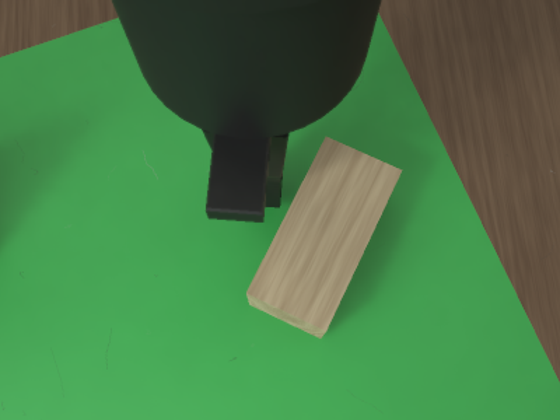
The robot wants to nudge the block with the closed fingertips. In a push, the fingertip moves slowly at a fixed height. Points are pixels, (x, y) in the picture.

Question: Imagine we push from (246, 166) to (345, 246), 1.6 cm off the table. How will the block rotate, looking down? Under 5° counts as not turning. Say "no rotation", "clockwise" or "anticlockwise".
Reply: clockwise
